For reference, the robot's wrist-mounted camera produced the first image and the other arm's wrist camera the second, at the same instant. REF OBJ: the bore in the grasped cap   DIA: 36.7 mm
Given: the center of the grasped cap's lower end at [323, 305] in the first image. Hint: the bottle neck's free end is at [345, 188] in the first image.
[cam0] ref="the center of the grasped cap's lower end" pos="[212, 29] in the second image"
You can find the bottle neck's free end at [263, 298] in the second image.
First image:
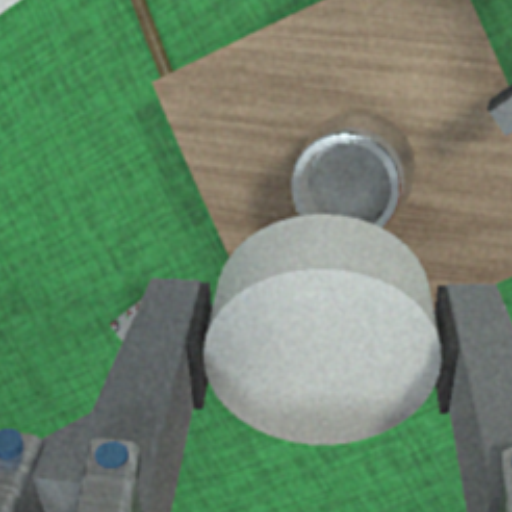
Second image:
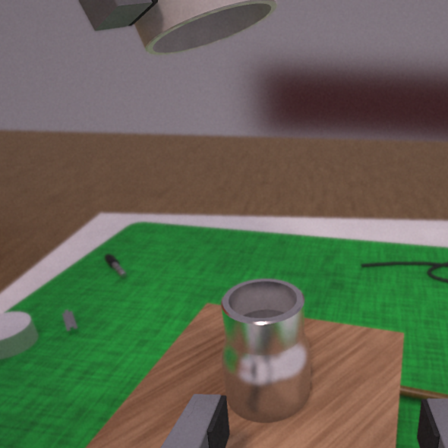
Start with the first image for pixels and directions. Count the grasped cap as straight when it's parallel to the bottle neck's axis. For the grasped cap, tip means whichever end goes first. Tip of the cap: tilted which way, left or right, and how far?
7.2° to the left

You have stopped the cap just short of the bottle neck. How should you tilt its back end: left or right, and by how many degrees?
Left, 7.2°

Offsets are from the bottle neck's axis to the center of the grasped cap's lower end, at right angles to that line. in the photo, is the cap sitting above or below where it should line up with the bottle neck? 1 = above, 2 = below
2

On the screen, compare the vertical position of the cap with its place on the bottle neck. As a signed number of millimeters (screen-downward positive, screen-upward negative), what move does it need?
-7.3 mm

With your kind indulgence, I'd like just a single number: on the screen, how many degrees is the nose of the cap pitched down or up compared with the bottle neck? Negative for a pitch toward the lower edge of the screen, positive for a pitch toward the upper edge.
+18.8°
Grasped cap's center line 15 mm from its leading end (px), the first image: [322, 356]
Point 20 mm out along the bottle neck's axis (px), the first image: [337, 199]
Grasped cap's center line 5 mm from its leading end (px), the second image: [205, 10]
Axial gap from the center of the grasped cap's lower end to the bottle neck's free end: 94.5 mm
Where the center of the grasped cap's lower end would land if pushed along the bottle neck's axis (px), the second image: [239, 299]
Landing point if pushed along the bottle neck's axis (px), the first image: [366, 211]
